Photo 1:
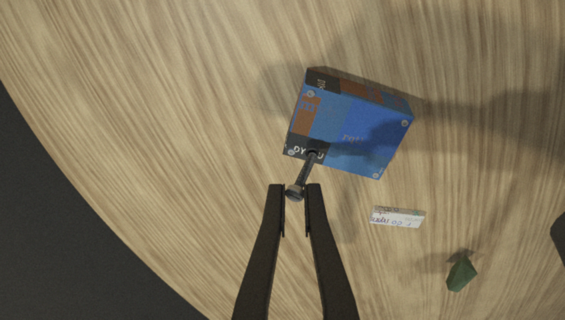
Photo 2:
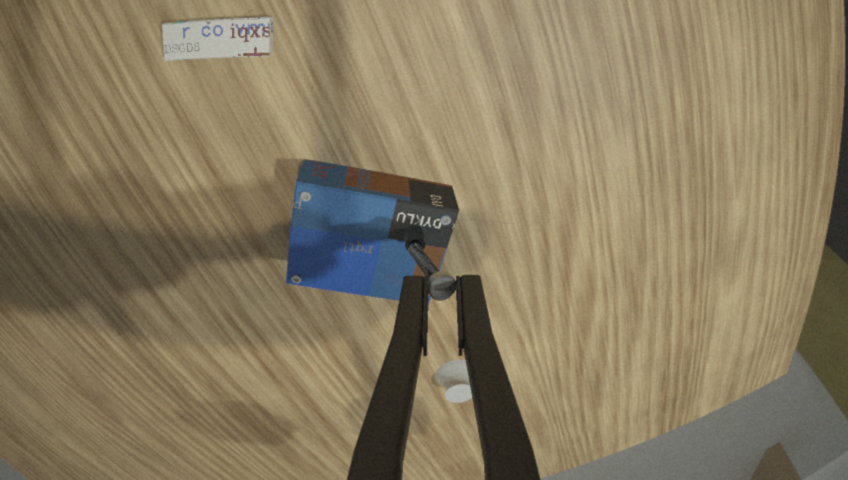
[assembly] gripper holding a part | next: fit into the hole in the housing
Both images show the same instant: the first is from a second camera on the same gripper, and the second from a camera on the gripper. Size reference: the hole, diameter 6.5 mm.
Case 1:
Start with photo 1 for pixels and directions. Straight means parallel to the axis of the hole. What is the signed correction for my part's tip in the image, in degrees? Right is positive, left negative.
-15°
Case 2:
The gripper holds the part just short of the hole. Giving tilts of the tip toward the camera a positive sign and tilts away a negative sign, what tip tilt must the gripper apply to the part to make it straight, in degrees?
-7°
